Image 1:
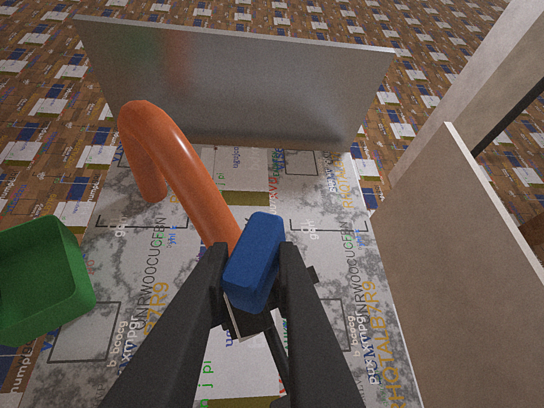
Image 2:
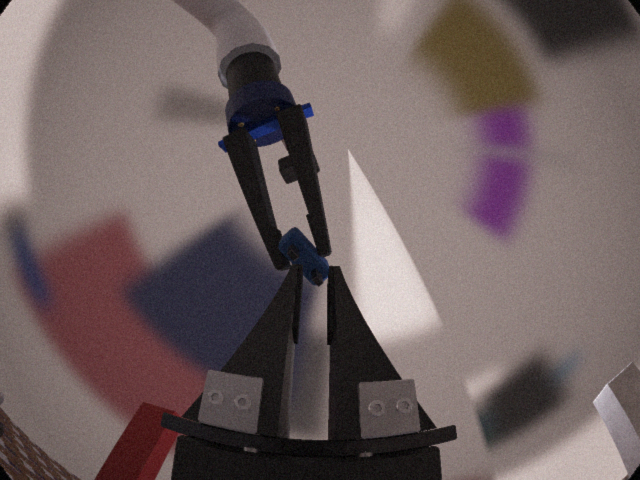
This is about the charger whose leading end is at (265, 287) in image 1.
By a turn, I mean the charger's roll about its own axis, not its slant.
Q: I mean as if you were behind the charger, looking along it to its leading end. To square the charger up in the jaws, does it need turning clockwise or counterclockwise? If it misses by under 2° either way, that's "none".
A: Counterclockwise
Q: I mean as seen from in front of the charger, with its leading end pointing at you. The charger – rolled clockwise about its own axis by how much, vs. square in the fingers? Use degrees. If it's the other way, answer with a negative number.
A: -21
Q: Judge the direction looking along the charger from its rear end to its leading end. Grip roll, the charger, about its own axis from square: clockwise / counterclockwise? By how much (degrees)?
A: 21° clockwise
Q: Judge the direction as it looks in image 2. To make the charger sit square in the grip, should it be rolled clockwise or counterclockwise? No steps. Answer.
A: Clockwise
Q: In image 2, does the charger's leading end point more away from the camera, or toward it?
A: Toward
